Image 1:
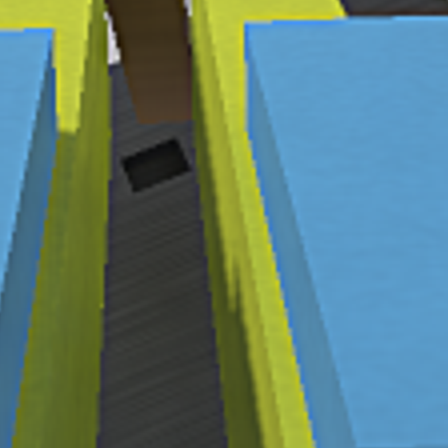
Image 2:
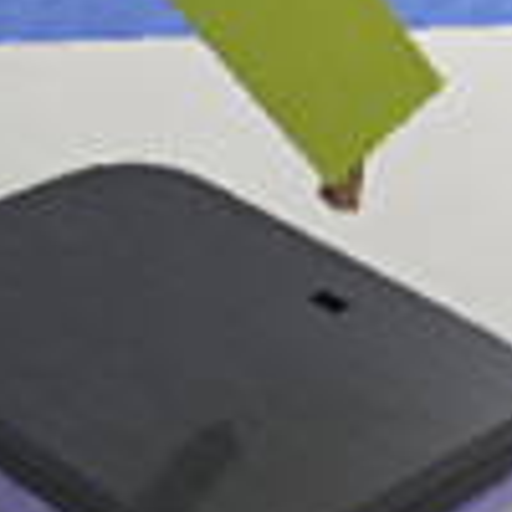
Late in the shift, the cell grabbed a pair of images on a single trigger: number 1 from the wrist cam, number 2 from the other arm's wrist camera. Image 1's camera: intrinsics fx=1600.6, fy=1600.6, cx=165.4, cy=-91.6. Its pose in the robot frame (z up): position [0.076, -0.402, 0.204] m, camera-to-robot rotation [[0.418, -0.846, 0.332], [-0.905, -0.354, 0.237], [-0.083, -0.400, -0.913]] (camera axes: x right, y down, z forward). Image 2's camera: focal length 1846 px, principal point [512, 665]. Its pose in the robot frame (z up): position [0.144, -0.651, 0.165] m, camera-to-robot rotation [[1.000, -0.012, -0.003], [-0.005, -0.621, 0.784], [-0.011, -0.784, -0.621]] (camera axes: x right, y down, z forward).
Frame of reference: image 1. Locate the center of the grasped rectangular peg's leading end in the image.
[170, 104]
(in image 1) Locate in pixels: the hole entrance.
[155, 165]
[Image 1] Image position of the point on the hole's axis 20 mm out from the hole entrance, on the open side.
[154, 111]
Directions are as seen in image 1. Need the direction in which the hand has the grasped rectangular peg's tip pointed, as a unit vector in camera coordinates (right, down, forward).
[0.12, 0.57, 0.81]
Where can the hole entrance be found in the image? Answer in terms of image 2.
[329, 302]
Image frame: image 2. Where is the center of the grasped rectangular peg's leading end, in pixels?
[338, 203]
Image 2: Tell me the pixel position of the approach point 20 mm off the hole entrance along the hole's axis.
[327, 194]
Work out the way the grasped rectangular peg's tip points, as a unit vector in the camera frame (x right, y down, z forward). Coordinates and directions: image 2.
[-0.16, 0.84, 0.52]
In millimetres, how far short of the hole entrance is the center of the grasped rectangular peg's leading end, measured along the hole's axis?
19 mm
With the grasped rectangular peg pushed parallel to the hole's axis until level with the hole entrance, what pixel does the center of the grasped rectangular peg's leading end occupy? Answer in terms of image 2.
[339, 306]
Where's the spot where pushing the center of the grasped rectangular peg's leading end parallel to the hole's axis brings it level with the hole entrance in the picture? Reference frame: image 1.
[170, 155]
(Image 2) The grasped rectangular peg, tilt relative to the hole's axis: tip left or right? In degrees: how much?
Can't tell exactly from this view: somewhere between 16 degrees left and 17 degrees right. I'd look again from closer, or from another side.
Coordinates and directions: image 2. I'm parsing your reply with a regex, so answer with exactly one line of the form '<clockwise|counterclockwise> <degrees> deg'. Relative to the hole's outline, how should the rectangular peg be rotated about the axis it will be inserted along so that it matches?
counterclockwise 21 deg
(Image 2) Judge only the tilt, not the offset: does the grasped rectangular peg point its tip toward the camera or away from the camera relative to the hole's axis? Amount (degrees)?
Hard to tell from this view: probably between 25 degrees toward and 8 degrees away. I'd look again from closer, or from another side.
